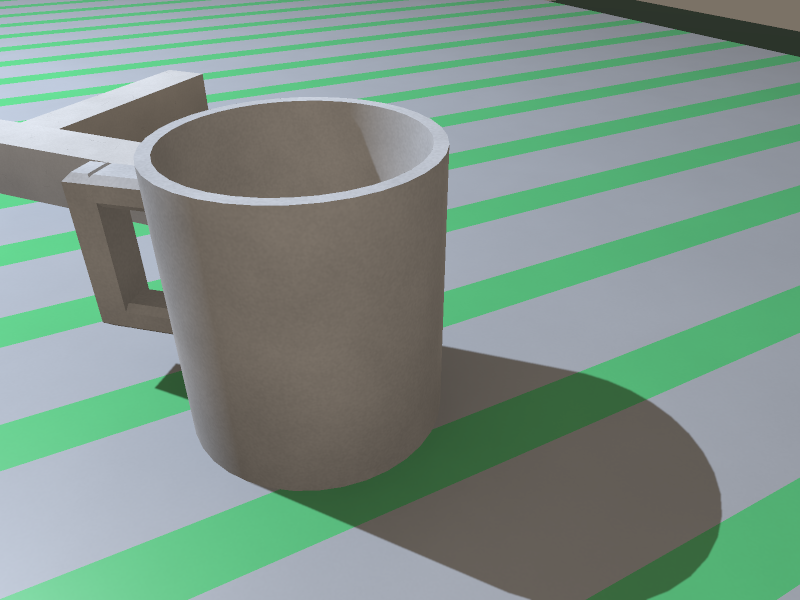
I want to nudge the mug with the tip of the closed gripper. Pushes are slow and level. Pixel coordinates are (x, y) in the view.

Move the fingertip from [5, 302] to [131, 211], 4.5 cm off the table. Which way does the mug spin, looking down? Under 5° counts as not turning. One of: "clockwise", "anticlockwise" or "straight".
clockwise
